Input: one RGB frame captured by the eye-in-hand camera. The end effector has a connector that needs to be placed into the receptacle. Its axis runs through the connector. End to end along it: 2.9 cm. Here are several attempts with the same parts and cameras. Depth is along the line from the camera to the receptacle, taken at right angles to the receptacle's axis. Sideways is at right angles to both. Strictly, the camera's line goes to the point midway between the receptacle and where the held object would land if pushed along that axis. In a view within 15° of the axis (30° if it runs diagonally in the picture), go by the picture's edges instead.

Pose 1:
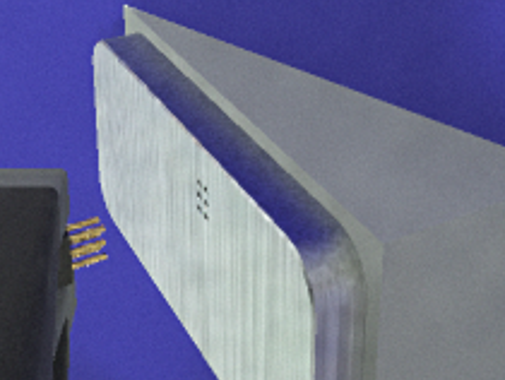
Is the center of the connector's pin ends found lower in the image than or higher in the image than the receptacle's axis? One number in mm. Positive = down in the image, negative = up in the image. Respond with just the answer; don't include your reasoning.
1

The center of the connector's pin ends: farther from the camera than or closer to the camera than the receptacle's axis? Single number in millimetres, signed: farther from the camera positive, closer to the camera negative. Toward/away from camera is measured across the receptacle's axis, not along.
-2

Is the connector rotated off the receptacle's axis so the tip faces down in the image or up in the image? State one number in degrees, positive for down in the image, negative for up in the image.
0

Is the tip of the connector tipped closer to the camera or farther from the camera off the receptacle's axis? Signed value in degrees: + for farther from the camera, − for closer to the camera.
0

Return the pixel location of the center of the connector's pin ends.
[102, 237]

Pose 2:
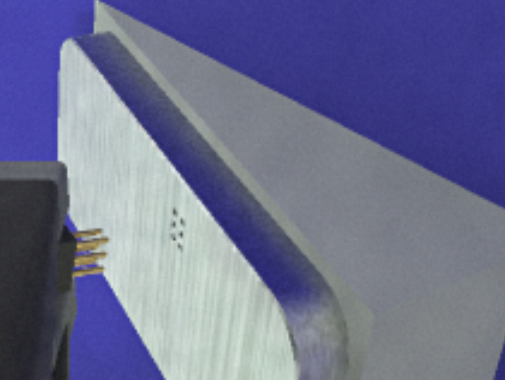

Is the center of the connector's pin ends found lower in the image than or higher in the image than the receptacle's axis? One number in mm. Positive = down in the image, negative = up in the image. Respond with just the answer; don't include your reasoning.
0

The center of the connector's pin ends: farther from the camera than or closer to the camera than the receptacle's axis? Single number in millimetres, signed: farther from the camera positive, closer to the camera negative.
2

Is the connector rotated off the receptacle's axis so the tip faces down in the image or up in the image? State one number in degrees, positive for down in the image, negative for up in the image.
7

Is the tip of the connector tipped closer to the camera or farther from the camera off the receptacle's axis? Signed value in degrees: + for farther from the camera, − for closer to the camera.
6

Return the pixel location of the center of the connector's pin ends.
[102, 250]

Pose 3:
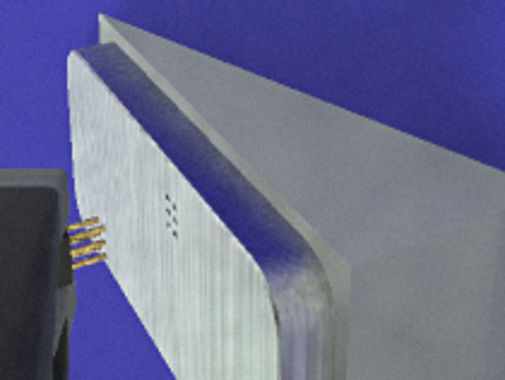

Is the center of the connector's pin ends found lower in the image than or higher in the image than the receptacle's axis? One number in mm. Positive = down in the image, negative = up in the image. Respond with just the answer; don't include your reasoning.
0

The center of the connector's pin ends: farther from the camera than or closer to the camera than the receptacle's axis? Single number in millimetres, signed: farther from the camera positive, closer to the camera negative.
0

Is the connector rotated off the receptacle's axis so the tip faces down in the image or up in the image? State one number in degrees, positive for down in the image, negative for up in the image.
0

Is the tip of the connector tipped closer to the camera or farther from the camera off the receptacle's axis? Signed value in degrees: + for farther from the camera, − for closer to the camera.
0

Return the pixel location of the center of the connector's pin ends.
[102, 237]

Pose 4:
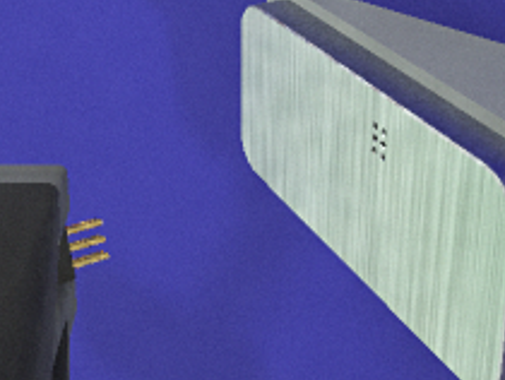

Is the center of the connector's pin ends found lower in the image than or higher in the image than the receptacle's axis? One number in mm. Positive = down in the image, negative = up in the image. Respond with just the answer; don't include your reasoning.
2

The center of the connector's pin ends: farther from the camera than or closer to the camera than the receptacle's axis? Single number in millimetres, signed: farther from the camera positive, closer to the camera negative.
-1

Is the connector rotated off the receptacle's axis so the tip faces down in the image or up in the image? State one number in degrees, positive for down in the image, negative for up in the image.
0

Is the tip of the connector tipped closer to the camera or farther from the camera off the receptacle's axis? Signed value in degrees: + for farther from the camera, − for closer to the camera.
0

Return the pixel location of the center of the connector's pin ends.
[102, 237]

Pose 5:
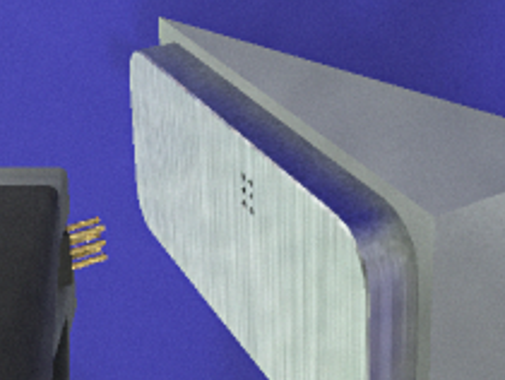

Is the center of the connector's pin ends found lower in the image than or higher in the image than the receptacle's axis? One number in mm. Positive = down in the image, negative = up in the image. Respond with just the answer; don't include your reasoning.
0

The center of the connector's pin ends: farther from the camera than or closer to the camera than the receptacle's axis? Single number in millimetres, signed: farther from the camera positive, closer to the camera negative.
0

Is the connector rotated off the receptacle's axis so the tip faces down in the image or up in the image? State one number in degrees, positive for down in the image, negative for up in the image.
0

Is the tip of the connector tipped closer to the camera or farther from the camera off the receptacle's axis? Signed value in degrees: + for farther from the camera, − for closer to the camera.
0

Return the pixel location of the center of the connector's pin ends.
[102, 238]

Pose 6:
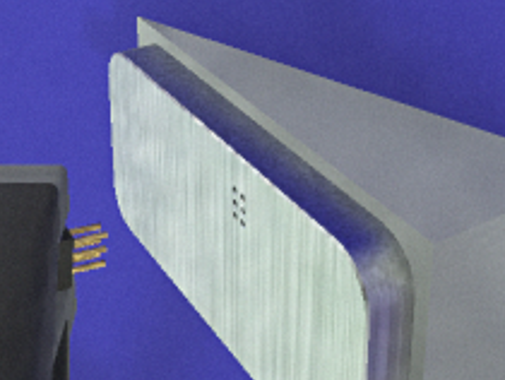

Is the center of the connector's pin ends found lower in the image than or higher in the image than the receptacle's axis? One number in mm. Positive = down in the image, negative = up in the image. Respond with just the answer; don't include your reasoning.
-2

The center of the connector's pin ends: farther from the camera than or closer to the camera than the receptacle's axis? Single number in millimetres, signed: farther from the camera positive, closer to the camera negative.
-1

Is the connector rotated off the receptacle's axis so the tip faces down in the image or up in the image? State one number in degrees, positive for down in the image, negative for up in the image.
6

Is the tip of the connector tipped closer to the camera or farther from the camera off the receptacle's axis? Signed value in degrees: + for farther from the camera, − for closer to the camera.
3

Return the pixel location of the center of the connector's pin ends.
[102, 244]

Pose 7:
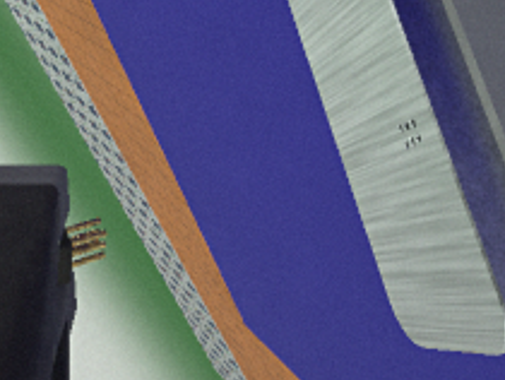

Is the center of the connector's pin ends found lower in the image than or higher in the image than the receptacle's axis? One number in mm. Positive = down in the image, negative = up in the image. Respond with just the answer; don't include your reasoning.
1

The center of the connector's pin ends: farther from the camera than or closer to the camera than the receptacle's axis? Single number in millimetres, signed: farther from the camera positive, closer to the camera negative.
12

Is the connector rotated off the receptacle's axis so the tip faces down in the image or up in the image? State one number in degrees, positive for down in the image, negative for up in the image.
1

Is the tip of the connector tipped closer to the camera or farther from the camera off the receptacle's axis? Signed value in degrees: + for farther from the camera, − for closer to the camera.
8

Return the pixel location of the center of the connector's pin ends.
[102, 237]

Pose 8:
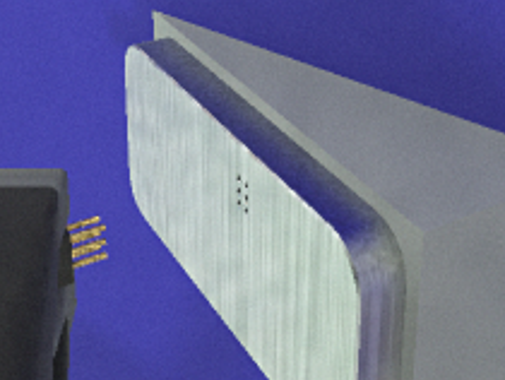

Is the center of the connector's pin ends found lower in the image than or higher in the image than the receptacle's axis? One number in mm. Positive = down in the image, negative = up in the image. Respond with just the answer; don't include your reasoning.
0

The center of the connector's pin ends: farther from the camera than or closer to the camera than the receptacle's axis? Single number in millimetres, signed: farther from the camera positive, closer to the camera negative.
-7

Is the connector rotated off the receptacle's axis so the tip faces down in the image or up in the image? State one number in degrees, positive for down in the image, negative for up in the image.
0

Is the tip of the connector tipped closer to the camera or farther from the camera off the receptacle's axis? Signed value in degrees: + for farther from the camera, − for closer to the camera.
0

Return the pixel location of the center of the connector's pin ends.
[102, 236]
